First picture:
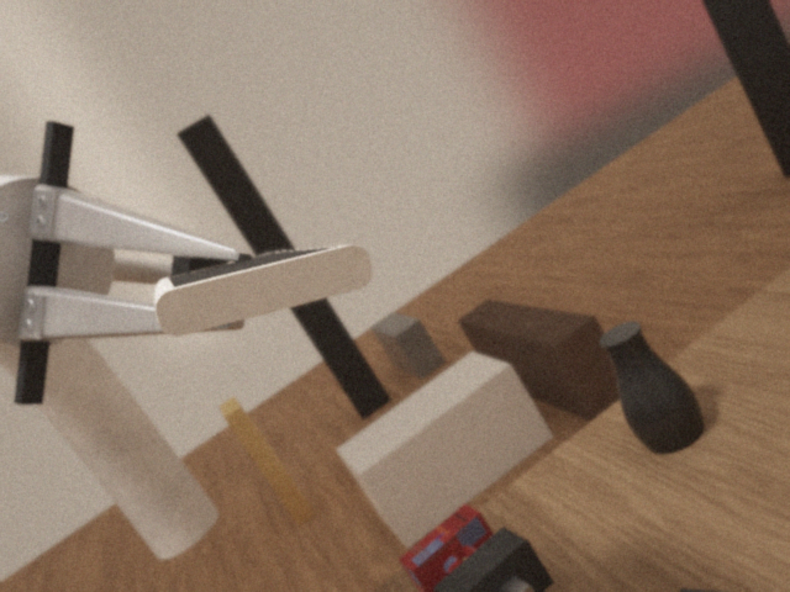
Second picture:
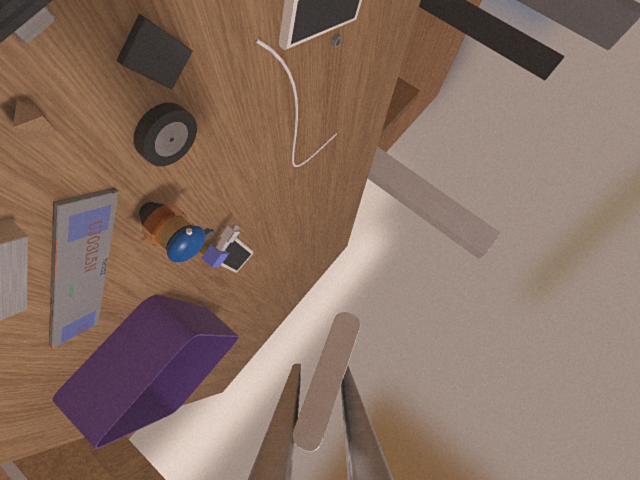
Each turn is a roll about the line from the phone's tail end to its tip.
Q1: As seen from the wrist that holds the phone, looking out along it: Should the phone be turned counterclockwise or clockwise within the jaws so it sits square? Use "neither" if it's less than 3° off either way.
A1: Counterclockwise

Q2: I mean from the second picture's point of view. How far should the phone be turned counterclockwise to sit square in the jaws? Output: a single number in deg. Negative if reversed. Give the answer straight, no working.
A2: 21

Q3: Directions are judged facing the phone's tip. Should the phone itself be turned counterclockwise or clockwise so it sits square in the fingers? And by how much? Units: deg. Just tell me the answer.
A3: 21° clockwise
